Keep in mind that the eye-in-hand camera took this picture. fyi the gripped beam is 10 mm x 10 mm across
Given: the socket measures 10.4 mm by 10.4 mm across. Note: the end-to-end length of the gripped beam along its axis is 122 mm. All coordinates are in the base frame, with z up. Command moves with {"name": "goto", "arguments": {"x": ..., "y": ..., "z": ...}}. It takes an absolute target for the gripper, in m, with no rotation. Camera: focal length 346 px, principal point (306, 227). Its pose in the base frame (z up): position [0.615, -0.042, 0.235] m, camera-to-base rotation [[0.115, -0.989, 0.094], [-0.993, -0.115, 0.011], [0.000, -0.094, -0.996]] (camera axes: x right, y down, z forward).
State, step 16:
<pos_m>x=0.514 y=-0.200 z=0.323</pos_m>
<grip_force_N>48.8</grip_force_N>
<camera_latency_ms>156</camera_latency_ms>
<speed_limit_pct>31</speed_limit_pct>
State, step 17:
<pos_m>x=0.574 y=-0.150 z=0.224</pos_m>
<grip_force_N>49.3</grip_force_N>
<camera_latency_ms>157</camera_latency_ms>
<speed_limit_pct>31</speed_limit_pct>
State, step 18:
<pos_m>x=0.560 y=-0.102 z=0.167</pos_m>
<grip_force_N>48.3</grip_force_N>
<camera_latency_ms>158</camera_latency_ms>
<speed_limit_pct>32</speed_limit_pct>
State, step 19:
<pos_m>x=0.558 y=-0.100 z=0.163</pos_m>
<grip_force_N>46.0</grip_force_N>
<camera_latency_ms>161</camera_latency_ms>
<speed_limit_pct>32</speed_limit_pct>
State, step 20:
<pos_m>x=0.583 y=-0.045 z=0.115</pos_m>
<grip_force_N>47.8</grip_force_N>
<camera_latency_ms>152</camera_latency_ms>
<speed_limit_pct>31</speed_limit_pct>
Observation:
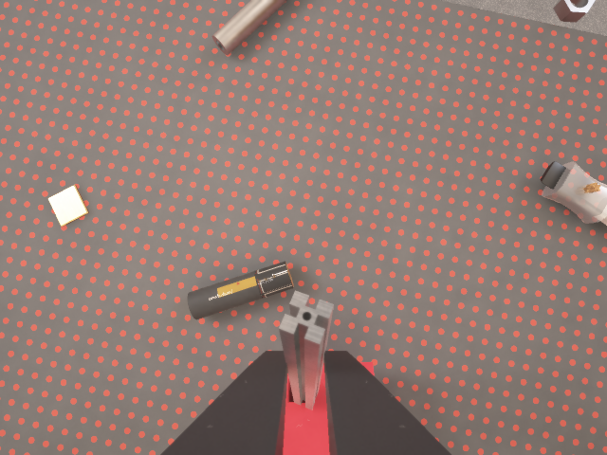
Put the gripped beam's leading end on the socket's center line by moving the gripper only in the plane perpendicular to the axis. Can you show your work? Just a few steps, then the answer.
Now at x=0.583 y=-0.045 z=0.115
Move by x=0.002 y=0.004 z=-0.001
x: 0.583 + 0.002 = 0.585
y: -0.045 + 0.004 = -0.041
z: 0.115 - 0.001 = 0.114
Answer: {"name": "goto", "arguments": {"x": 0.585, "y": -0.041, "z": 0.114}}
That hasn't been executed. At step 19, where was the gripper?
x=0.558 y=-0.100 z=0.163
